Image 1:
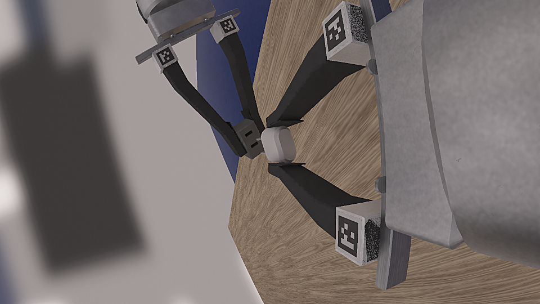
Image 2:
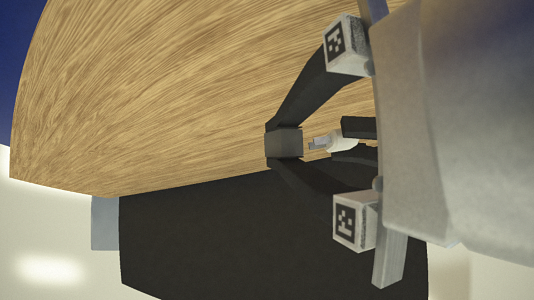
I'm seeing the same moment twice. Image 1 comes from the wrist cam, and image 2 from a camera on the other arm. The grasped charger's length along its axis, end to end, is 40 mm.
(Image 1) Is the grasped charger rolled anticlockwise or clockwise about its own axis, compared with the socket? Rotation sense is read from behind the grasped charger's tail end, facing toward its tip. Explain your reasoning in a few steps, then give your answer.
Across its tip, its midline runs from (259, 137) to (263, 152)
Matched to the socket, that would run from (257, 138) to (265, 152)
So it's rolled about 15° clockwise
So: Clockwise

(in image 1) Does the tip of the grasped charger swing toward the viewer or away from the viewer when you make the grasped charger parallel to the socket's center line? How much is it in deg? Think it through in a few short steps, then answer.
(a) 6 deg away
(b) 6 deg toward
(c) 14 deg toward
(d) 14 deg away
Tip at (261, 145)
30 mm back along its center line: (280, 144)
If it were straight, that would be at (280, 153)
The difference has a component of 3.4 px toward the viewer
At about 1.04 px/mm, that's 3.4 / 1.04 = 3.3 mm
Its tail end leans asin(3.3 / 30) = 6° that way, so its tip points away from the viewer
So: b

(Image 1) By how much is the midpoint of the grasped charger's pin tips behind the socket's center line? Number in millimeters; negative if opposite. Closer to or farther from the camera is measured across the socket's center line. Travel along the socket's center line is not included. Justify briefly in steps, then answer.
Image 1: tip at (261, 145), socket at (251, 139)
Image 2: tip at (310, 144), socket at (294, 144)
Let g be the gap along the axis, d the offset away from image 1's camera, and s the offset downward in image 1
s ≈ 1.4 mm
In image 1 it looks 10.0 mm out along the axis: 0.5 g + 0.87 d - 0.01 s = 10.0
In image 2 it looks 13.2 mm out along the axis: 0.88 g - 0.4 d - 0.26 s = 13.2
Solving: g = 16.4 mm, d = 2.1 mm
So: 2.1

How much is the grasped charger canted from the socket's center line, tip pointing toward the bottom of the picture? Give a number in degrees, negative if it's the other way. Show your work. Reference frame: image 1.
Tip at (261, 145)
30 mm back along its center line: (280, 144)
If it were straight, that would be at (280, 153)
The difference has a component of 8.1 px toward the top of the picture
At about 1.3 px/mm, that's 8.1 / 1.3 = 6.2 mm
Its tail end leans asin(6.2 / 30) = 12° that way, so its tip points toward the bottom of the picture
So: 12

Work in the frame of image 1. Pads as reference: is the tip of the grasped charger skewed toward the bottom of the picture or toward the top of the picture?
Up

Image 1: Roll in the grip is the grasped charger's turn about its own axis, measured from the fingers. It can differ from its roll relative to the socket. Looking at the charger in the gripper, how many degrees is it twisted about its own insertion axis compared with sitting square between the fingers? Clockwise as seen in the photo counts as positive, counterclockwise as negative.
-18°

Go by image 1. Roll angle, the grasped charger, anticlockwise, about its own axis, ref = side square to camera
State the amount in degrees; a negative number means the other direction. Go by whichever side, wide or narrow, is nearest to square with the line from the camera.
18
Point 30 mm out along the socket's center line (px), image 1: (268, 146)
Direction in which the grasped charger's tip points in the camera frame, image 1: [-0.51, -0.01, 0.86]
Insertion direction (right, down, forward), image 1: [-0.52, -0.24, 0.82]
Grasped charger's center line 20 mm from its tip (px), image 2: (332, 141)
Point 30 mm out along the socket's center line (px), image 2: (326, 143)
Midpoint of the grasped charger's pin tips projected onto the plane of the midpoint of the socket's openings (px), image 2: (293, 144)
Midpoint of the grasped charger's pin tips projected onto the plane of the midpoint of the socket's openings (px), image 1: (252, 141)

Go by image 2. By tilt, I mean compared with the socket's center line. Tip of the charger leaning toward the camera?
No
